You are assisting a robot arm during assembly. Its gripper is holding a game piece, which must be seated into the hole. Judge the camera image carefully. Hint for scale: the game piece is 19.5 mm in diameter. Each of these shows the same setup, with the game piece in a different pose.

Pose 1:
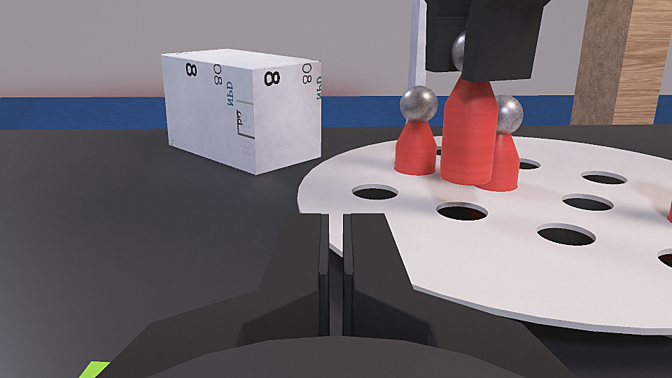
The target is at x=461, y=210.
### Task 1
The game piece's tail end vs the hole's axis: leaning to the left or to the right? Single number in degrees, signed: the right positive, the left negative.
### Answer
0.0
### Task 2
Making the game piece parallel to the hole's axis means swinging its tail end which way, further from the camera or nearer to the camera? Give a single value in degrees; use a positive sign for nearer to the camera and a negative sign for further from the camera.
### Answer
0.0

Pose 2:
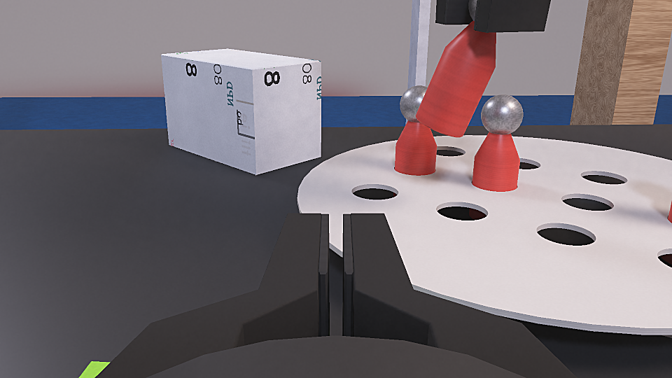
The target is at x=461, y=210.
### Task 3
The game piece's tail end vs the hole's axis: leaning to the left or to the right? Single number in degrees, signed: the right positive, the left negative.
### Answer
19.7

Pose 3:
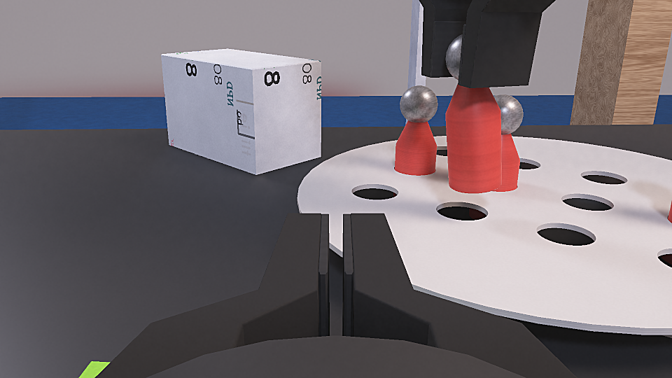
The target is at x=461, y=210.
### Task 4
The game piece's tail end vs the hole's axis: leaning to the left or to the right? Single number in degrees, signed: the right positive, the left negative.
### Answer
-6.8
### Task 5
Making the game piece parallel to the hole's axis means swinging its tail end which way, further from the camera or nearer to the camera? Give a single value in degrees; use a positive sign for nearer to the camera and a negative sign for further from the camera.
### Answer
-1.8

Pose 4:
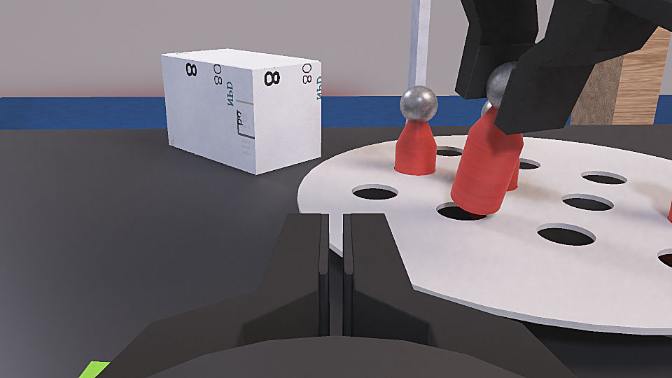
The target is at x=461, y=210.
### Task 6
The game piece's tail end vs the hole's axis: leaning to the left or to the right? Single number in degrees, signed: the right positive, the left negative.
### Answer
10.5
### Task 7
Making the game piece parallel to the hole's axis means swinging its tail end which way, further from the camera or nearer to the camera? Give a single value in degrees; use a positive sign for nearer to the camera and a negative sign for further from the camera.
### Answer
-14.2

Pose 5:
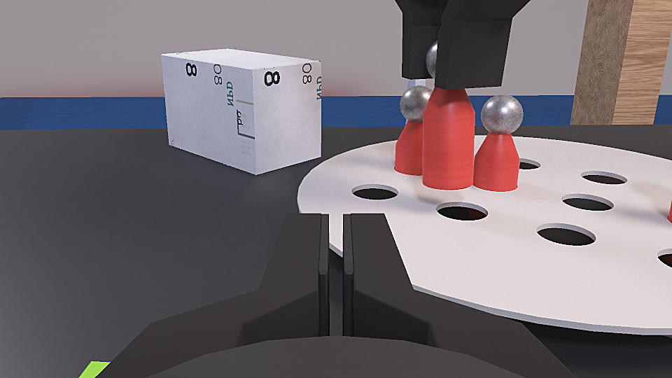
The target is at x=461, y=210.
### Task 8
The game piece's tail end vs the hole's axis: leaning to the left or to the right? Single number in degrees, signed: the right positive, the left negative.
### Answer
-3.5
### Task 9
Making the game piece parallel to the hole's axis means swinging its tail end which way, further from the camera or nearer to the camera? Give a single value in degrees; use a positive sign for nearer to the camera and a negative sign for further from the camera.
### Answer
4.3

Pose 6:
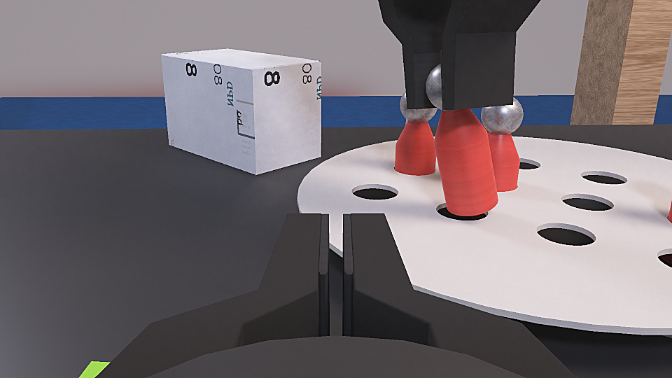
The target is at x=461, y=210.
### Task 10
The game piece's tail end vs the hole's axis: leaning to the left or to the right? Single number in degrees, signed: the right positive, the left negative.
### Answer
-13.9
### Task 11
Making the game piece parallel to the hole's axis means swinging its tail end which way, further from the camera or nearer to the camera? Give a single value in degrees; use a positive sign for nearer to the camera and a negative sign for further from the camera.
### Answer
-7.3

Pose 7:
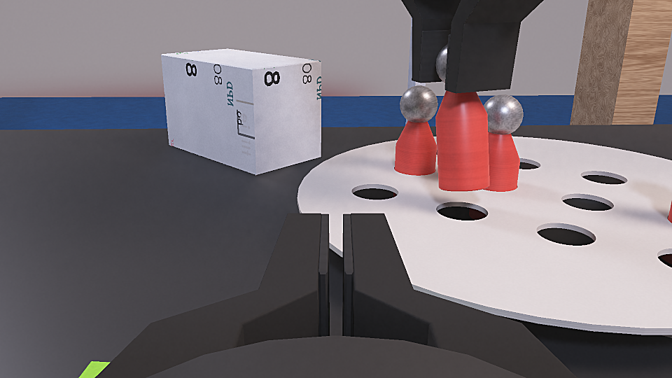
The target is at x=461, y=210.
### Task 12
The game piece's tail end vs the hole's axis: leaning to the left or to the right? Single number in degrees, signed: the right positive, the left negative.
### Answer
-7.1
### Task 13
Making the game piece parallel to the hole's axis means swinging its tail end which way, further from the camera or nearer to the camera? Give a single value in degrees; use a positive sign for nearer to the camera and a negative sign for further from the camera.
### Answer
9.1

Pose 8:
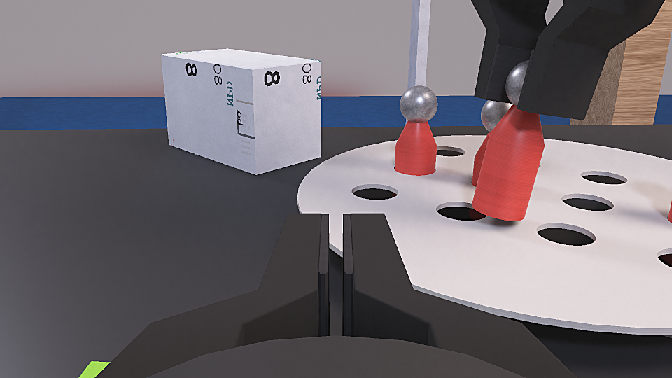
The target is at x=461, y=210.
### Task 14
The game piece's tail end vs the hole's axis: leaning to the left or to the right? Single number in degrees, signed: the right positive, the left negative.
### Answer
8.1
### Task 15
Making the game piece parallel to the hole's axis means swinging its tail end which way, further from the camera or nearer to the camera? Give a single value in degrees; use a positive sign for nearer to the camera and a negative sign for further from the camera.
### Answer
6.3
